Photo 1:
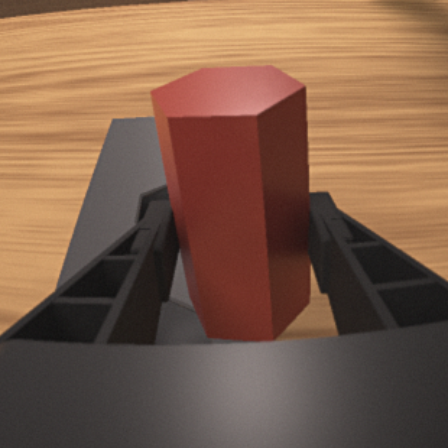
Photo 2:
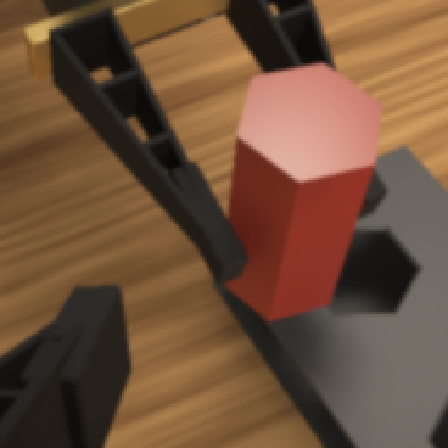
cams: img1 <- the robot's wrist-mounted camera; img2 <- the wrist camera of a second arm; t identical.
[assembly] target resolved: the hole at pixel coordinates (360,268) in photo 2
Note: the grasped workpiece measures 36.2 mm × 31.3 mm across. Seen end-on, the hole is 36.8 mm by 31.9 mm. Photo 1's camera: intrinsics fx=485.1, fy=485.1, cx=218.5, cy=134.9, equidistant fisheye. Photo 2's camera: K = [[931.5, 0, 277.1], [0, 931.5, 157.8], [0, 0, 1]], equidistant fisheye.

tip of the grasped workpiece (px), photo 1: (248, 300)
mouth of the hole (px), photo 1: (162, 339)
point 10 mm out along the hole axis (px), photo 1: (157, 322)
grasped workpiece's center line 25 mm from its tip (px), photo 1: (241, 234)
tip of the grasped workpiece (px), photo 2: (280, 266)
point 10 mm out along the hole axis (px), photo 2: (363, 249)
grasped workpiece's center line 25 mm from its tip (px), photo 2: (290, 218)
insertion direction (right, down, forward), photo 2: [-0.01, 0.67, 0.74]
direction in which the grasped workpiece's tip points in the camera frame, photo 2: [-0.11, 0.60, 0.79]
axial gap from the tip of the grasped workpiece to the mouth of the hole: 21.0 mm
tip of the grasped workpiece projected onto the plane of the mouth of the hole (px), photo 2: (279, 306)
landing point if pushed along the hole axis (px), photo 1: (250, 339)

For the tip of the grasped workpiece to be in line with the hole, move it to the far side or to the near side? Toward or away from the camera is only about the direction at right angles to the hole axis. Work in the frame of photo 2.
far side

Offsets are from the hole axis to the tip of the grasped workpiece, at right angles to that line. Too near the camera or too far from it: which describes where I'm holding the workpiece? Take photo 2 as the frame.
Too near the camera.

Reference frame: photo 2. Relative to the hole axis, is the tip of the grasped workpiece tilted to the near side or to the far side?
far side

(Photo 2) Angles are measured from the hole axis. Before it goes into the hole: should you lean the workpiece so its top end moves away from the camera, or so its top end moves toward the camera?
away

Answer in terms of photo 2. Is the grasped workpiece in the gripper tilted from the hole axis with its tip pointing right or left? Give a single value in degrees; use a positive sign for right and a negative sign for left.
-6

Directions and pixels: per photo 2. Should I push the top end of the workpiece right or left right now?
Left

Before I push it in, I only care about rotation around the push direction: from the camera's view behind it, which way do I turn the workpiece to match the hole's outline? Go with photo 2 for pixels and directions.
Clockwise

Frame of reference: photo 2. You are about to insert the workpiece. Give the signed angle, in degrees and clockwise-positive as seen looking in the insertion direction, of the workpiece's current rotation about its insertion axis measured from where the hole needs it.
-19°
